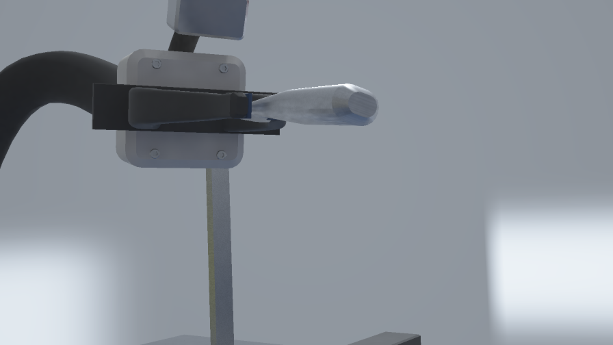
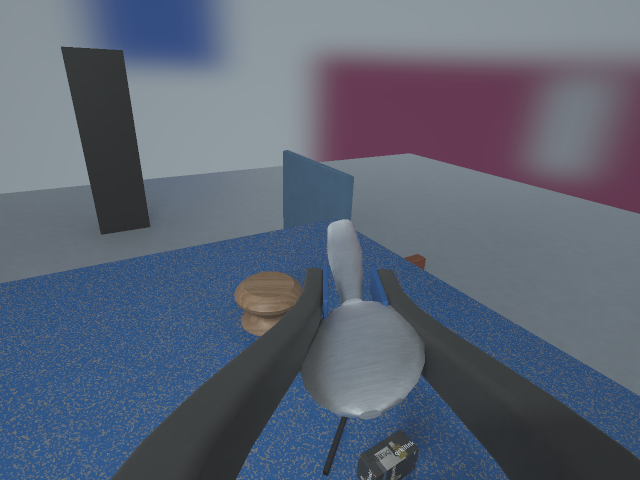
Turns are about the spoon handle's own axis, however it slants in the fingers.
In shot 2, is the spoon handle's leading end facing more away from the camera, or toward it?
Away
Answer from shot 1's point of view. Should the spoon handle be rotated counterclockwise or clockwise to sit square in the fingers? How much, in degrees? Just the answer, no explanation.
15° counterclockwise
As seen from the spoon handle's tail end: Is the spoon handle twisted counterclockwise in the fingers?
Yes
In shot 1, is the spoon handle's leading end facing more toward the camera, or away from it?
Toward
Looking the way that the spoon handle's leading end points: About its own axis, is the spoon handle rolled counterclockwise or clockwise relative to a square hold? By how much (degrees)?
15° counterclockwise
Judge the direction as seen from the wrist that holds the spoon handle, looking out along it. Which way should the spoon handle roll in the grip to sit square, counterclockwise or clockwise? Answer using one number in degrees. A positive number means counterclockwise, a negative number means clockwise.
-15
